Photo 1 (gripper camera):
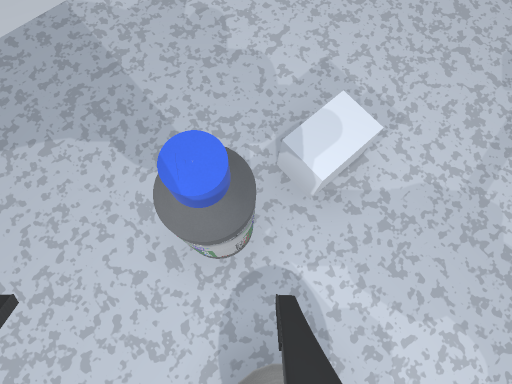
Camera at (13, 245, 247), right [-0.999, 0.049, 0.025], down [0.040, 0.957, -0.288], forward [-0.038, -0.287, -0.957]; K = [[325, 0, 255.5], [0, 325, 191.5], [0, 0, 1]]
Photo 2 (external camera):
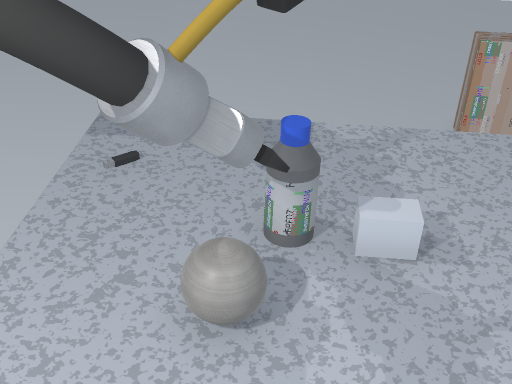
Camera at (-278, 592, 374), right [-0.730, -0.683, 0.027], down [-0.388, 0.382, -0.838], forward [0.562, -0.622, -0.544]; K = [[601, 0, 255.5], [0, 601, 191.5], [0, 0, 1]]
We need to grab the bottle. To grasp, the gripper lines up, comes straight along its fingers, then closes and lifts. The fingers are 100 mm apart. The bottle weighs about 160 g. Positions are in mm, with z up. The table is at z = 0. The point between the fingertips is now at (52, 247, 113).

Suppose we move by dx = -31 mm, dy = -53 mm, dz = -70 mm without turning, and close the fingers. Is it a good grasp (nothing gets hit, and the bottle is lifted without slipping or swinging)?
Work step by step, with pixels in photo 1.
Open fingertips: (154, 205) and (309, 206)
Their height above the table: 43 mm
Way in: clear.
The fingers overlap it by 41 mm from their tips.
Width at the pads: 51 mm
Once gripped, the pads press on it head-on.
Weight: about 160 g
Center of mass: (212, 207)
The pads can hold that.
Answer: Yes

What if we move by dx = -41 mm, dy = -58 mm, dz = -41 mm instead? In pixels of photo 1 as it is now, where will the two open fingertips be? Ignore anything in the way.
(157, 184) and (334, 186)

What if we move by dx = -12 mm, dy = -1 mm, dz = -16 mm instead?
(69, 293) and (298, 293)

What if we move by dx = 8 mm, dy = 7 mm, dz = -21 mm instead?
(28, 314) and (255, 314)
